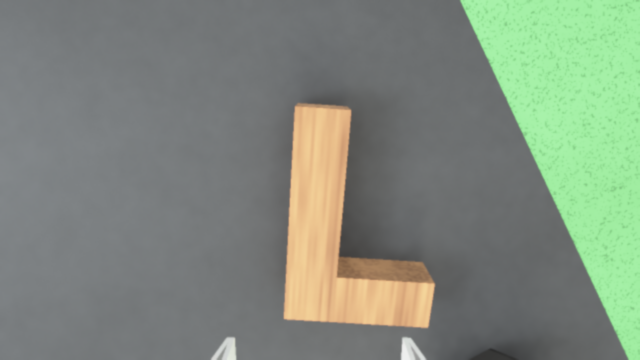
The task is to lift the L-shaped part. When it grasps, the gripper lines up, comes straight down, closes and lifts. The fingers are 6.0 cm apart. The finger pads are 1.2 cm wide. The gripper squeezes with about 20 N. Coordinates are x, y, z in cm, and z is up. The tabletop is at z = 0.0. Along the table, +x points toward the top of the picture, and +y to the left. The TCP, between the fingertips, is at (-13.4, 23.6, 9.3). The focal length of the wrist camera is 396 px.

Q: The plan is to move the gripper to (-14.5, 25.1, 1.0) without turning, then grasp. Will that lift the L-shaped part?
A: No

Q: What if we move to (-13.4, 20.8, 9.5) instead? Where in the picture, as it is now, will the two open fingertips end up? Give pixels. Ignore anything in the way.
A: (313, 356) and (482, 356)

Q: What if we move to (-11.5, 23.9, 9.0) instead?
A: (225, 301) and (393, 301)

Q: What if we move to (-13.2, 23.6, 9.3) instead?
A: (235, 348) and (401, 348)

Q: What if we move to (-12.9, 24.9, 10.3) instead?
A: (190, 358) and (371, 358)

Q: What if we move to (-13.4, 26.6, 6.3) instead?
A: (180, 306) and (319, 306)
